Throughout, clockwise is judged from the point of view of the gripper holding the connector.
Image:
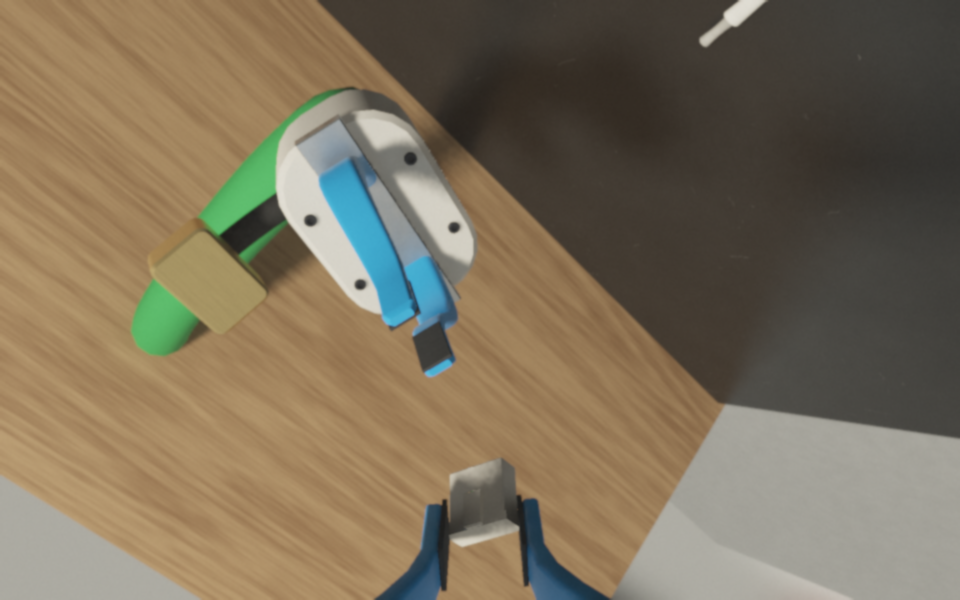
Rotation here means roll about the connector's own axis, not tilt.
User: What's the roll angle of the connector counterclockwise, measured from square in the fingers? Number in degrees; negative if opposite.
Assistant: +30
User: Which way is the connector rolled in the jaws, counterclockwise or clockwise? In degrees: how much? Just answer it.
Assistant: counterclockwise, 30°
